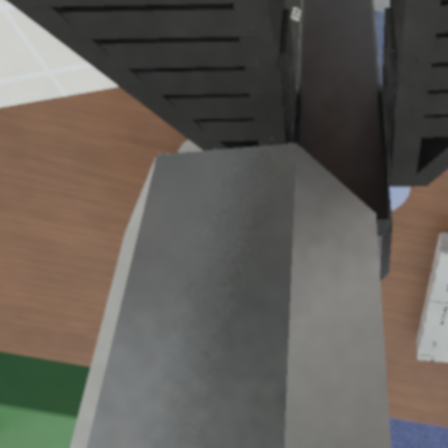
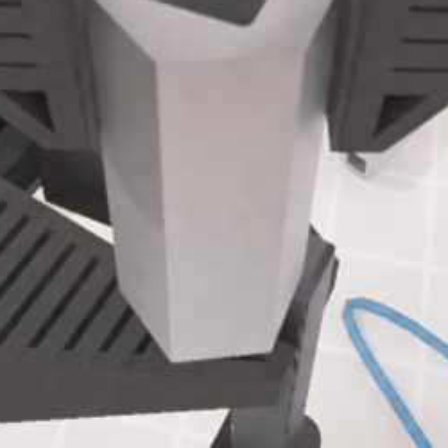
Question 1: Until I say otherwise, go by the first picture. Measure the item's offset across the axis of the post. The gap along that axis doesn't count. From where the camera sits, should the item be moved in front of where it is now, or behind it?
behind

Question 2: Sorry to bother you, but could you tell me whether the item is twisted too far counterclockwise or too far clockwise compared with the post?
Counterclockwise

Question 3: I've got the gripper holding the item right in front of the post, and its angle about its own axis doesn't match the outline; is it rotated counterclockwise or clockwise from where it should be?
It's rotated 5° counterclockwise from where it should be.

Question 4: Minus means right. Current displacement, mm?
8.6 mm

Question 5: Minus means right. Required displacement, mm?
-8.6 mm
